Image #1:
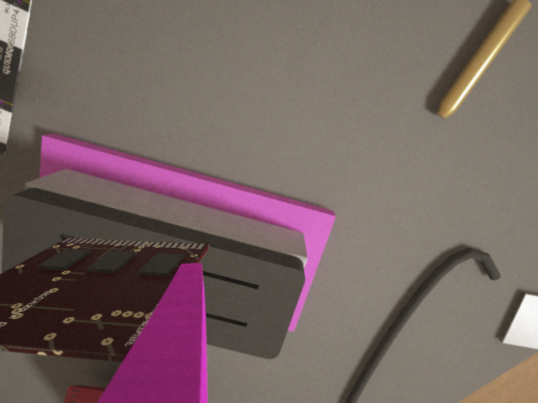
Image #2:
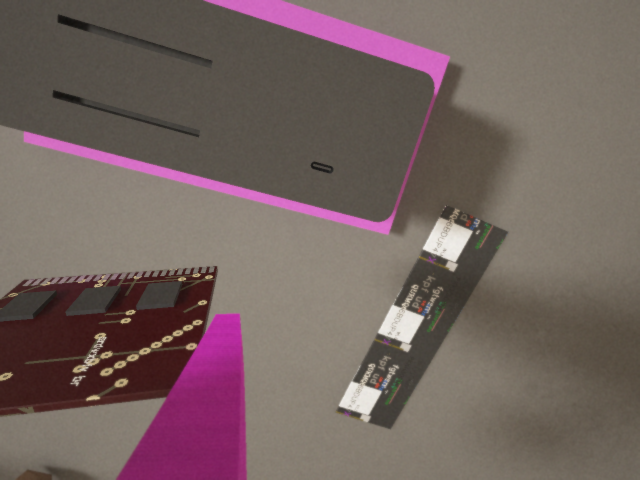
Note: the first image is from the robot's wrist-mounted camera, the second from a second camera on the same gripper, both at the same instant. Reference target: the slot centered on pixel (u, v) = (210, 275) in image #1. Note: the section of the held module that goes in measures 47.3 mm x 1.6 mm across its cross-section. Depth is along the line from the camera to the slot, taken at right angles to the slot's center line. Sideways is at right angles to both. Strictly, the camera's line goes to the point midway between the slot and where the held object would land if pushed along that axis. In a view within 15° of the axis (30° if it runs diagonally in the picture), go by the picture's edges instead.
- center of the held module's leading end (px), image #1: (137, 242)
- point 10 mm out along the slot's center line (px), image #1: (206, 286)
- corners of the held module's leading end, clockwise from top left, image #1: (69, 237), (208, 243), (208, 248), (69, 242)
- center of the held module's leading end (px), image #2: (124, 275)
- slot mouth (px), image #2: (128, 114)
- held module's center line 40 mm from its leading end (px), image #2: (52, 377)
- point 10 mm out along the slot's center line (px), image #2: (115, 115)
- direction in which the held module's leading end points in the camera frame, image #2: [-0.16, -0.35, 0.92]
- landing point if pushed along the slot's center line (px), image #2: (176, 223)
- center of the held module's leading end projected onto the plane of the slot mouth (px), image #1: (179, 198)
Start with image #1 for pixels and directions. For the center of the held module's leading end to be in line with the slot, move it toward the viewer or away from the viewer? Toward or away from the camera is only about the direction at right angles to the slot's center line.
away
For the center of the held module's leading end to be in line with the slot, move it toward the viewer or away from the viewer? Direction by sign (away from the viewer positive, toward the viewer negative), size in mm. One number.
27
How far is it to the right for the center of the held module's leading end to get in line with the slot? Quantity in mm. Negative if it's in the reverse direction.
30
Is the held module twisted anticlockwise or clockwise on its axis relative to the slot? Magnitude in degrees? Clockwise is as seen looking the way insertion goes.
anticlockwise, 16°
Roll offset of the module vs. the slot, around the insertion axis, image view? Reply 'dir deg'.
ccw 16
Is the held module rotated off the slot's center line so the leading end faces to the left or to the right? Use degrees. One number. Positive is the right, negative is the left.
6
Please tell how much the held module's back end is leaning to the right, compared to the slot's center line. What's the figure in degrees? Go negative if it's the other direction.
-6
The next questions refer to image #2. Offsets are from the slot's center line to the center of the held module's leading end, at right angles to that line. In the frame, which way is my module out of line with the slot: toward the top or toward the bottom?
bottom
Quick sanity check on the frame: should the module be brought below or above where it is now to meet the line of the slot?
Above
